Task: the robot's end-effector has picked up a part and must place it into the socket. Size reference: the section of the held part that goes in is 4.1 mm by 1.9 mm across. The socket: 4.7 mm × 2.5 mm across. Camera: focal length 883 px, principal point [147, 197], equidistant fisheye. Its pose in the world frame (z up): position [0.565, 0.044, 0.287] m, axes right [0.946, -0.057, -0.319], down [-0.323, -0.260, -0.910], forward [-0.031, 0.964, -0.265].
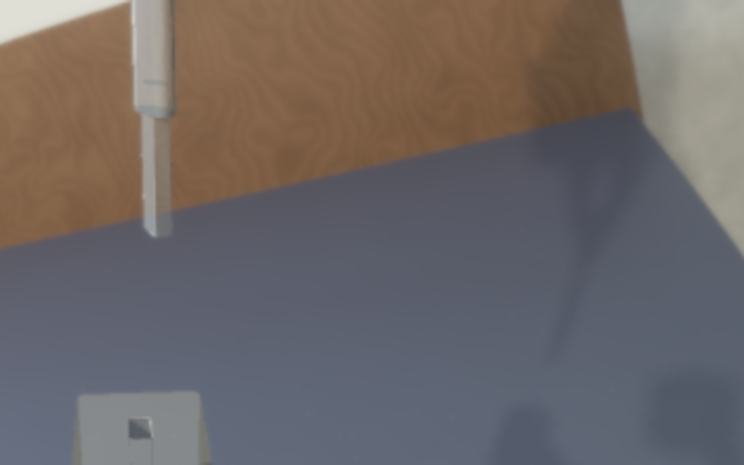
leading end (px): [157, 231]
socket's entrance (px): [140, 427]
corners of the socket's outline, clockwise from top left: [128, 418], [150, 417], [152, 437], [129, 438]
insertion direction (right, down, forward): [0.02, 0.96, 0.26]
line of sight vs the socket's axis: 60°
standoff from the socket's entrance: 22.4 mm
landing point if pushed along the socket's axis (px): [161, 414]
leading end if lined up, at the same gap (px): [134, 240]

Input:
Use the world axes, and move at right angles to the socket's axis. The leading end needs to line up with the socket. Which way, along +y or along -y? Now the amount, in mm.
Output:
2.9 mm -y

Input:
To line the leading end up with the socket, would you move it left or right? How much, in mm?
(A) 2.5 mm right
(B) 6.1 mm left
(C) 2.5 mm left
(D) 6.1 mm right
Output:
C

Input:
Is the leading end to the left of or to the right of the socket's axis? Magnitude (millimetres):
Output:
2.5 mm right

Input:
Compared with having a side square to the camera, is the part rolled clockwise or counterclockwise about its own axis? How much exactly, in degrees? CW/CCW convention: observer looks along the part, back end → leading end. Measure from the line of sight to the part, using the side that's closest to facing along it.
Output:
18° counterclockwise

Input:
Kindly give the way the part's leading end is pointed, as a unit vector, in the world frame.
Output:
[-0.30, 0.01, -0.95]

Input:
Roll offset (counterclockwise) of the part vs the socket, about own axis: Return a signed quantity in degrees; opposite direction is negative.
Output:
16

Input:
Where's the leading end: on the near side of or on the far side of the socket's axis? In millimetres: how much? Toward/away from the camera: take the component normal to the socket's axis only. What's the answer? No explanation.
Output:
3.0 mm to the far side

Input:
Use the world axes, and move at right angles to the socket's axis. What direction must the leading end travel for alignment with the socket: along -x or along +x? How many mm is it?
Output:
2.5 mm -x

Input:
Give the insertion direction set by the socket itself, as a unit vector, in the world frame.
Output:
[-0.30, 0.00, -0.95]

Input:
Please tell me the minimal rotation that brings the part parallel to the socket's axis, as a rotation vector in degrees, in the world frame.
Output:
[0, 0, 0]
